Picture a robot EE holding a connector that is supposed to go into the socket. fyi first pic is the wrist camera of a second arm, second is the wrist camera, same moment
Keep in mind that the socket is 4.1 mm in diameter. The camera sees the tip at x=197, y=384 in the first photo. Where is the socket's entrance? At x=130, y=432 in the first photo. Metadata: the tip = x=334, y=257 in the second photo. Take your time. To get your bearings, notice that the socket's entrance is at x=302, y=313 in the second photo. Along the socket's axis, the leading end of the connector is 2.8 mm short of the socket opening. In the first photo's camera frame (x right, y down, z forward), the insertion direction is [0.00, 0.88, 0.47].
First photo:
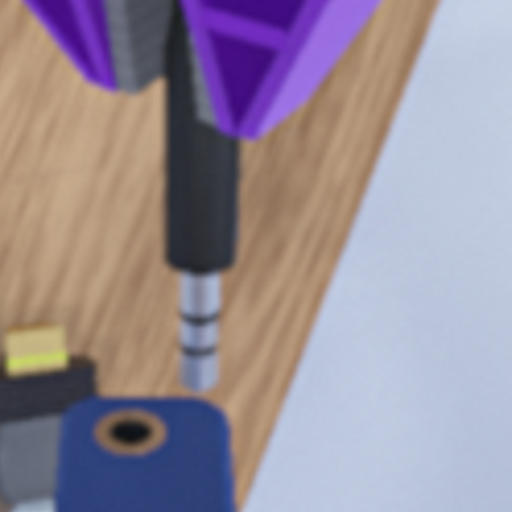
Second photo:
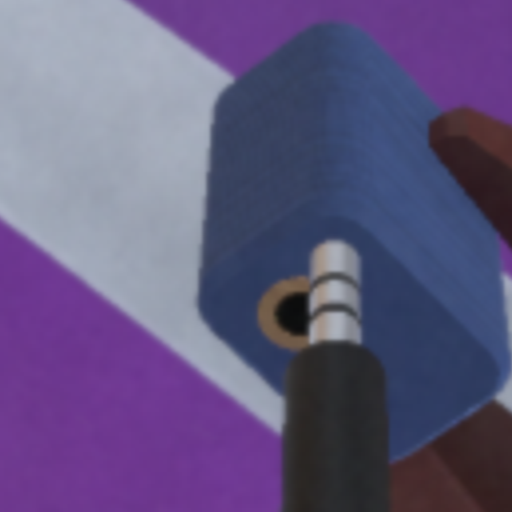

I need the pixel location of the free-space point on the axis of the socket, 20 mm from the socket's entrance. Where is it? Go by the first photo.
x=129, y=246
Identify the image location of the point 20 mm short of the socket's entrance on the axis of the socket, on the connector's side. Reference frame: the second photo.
x=299, y=496
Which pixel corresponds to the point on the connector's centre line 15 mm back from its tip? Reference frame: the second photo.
x=335, y=390
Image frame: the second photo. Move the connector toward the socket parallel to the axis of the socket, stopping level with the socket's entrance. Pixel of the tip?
x=334, y=235
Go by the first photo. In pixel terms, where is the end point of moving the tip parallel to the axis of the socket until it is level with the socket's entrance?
x=196, y=408
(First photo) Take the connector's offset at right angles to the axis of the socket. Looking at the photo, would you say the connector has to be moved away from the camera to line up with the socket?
No
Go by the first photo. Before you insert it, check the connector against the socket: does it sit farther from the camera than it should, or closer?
Farther
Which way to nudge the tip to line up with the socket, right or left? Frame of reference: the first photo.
Left
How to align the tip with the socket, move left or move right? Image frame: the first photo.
Left
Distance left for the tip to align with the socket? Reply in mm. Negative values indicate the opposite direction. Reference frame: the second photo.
2.3
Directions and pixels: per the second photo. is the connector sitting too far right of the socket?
yes
